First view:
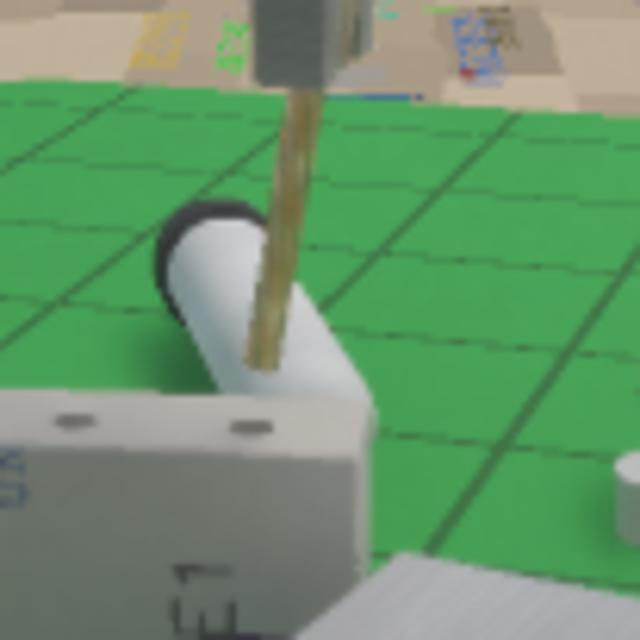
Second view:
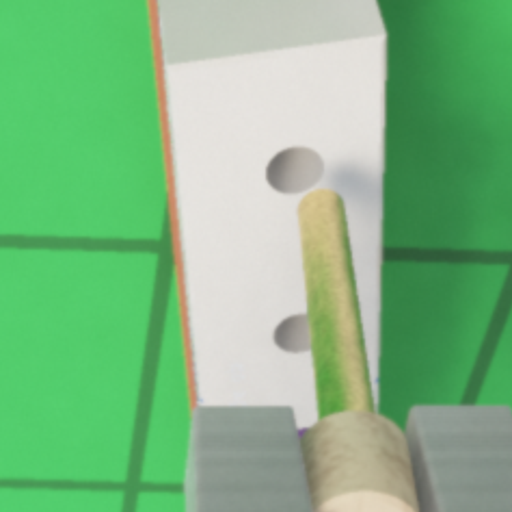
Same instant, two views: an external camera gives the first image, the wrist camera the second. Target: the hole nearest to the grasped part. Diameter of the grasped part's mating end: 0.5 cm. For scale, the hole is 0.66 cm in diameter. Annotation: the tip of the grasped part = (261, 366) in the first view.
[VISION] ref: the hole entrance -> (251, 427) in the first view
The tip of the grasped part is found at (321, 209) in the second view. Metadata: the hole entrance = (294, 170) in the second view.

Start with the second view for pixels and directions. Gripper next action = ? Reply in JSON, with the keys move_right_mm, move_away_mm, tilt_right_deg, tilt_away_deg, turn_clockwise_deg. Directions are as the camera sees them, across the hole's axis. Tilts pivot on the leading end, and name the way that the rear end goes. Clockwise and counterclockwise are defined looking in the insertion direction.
{"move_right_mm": -1.9, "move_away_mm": 1.4, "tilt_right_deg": 3, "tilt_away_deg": 10, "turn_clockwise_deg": 0}
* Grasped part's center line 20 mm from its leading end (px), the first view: (284, 224)
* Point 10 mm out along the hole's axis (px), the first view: (250, 358)
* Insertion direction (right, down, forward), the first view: [0.02, 0.94, 0.35]
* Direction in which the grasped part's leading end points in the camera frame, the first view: [-0.14, 0.94, 0.30]
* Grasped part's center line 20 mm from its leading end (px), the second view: (333, 312)
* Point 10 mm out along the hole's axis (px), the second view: (306, 226)
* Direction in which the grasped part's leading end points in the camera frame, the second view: [0.09, -0.63, 0.77]
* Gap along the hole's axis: 9.5 mm
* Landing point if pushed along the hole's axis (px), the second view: (309, 156)
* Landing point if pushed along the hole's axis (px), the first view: (261, 432)
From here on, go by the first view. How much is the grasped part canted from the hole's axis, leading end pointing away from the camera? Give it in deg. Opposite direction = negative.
-3
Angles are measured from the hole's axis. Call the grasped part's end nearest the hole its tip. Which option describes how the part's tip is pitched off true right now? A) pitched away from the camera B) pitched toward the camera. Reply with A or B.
B
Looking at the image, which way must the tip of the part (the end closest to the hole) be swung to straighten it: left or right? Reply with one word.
right
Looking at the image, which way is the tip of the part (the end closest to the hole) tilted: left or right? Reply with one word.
left
